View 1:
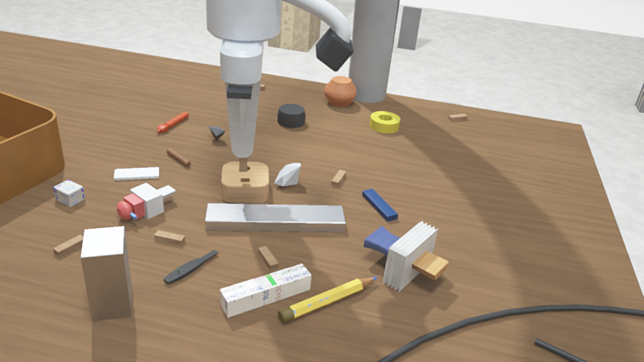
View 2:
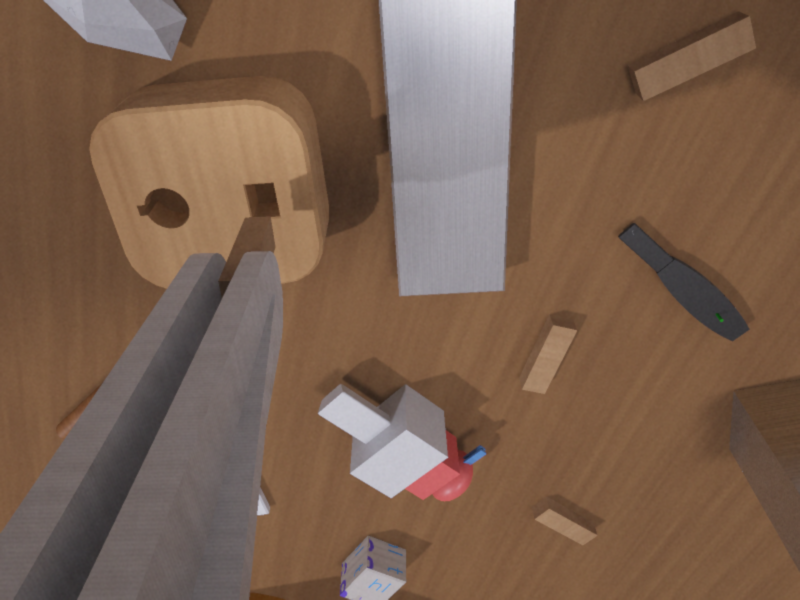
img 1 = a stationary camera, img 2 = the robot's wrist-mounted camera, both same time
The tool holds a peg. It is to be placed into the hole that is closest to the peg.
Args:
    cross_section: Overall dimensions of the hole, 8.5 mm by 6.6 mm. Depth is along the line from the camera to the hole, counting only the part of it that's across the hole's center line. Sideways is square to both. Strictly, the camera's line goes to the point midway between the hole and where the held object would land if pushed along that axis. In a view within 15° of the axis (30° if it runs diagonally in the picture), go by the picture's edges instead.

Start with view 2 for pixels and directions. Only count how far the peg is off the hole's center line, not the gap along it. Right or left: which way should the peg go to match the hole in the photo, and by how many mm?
Left, 2 mm
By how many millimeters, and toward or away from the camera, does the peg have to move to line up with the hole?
1 mm toward the camera.
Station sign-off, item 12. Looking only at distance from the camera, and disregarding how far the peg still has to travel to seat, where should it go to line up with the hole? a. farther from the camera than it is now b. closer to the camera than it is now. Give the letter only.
b
